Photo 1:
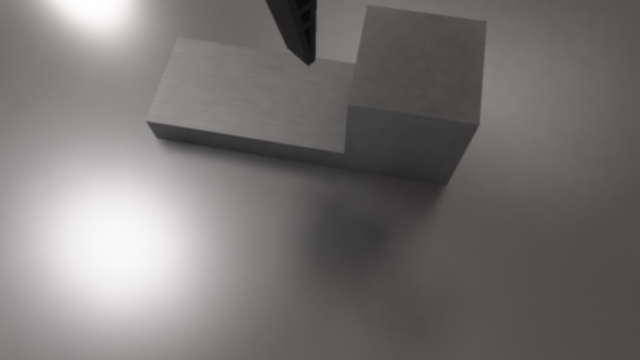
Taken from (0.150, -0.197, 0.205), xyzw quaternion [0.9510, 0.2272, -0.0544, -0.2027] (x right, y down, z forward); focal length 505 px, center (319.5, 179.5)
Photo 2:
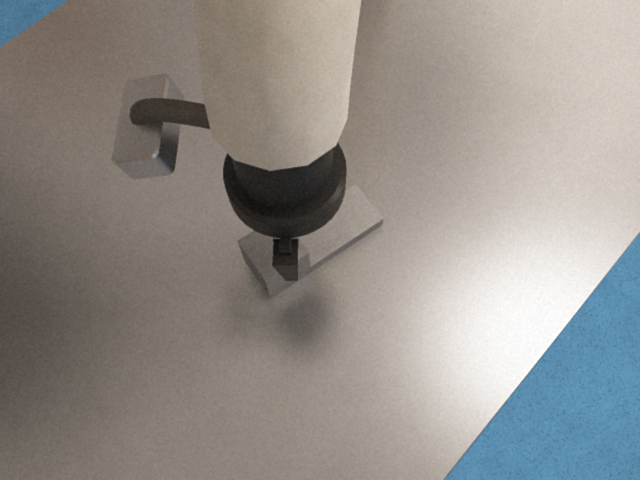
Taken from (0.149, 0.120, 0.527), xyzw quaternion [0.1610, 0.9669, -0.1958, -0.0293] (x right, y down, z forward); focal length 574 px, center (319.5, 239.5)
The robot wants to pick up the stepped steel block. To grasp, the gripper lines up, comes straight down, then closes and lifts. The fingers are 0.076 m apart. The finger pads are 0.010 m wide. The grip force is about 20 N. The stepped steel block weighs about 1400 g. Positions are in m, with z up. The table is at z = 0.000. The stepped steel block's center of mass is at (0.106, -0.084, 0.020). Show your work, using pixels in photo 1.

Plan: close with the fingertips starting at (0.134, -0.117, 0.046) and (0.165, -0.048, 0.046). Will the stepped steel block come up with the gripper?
Open fingertips: (387, 163) and (533, 51)
Their height above the table: 0.046 m
Way in: clear.
The fingers overlap it by 0.008 m from their tips.
They meet a corner or a slope.
That's too steep for friction to hold.
Answer: No
